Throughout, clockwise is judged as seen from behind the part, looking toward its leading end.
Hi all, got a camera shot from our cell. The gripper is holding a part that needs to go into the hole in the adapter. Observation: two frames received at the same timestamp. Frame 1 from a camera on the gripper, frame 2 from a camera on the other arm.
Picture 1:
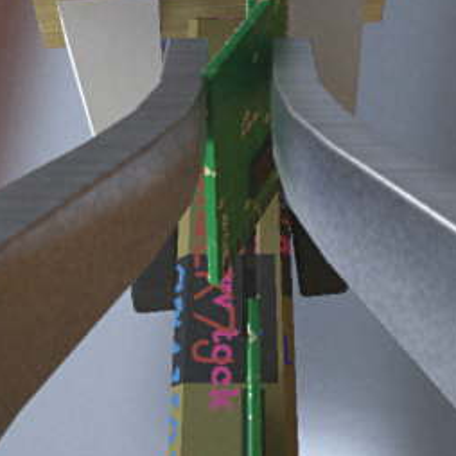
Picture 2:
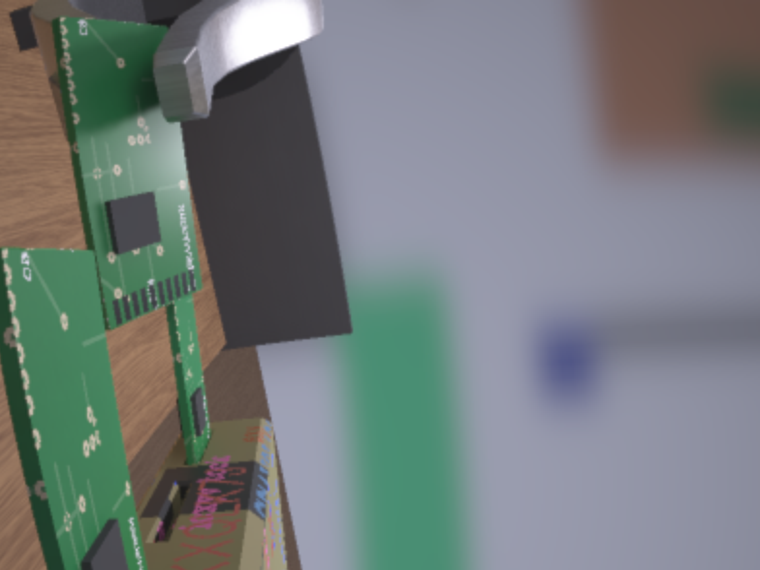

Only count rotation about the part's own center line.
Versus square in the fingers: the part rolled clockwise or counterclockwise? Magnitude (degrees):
28° clockwise
